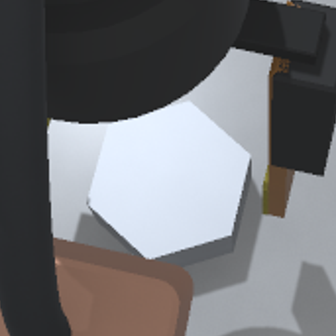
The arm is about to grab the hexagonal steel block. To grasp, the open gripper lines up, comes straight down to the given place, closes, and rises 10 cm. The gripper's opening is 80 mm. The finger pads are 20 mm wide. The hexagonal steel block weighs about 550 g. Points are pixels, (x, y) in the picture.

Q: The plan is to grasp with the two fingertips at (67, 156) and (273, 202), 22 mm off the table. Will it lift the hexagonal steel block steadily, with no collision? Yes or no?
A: Yes
